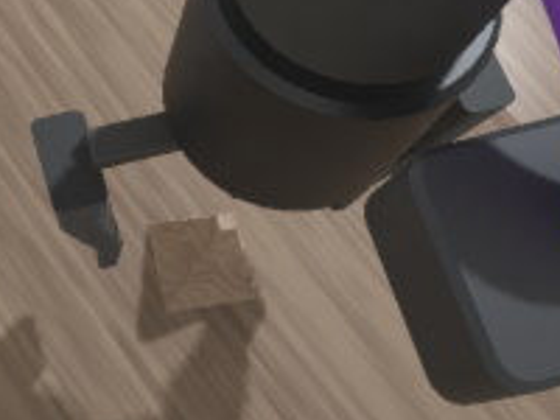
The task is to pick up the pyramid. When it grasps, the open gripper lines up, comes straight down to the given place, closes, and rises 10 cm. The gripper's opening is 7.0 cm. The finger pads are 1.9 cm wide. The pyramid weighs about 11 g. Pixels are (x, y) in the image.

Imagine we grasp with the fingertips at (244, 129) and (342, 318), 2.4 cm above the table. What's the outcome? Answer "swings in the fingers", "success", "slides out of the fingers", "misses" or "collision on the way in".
misses
